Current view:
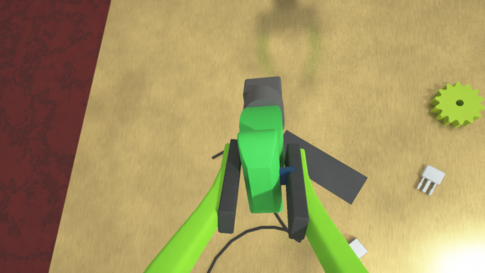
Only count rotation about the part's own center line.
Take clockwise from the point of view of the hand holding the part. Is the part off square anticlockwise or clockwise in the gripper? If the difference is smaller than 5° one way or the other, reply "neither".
anticlockwise
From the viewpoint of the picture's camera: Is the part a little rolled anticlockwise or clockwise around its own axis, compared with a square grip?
anticlockwise
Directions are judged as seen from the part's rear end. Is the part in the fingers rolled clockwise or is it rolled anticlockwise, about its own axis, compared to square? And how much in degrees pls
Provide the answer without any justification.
anticlockwise, 10°
